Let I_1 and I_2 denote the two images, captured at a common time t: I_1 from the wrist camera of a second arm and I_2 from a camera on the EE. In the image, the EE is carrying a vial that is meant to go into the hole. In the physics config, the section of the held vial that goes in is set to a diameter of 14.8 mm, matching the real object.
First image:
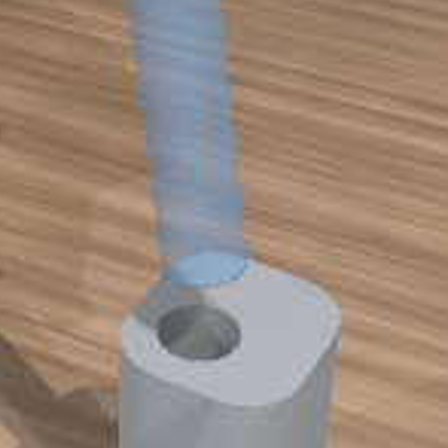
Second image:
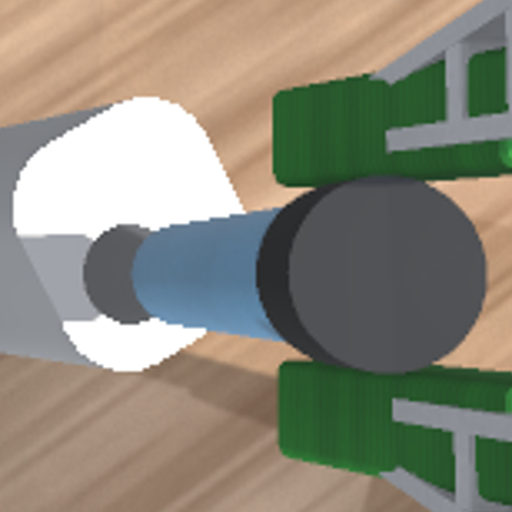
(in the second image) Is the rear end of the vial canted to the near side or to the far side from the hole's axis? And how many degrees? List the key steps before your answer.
If it were straight, the vial would be seen about 27° from end-on
It's seen about 12° from end-on
Its rear end leans 27 - 12 = 15° to the near side, so its tip points to the far side
So: near side, 15 degrees

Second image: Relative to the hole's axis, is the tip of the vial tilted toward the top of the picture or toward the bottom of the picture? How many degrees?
0 degrees
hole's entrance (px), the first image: (198, 332)
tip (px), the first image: (205, 271)
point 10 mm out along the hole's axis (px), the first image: (201, 290)
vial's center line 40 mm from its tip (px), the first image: (180, 57)
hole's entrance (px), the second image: (130, 274)
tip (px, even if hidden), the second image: (182, 274)
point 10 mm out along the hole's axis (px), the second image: (159, 274)
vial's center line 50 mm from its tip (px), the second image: (272, 274)
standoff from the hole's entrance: 15.1 mm
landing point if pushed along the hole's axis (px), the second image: (136, 274)
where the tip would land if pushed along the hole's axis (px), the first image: (201, 335)
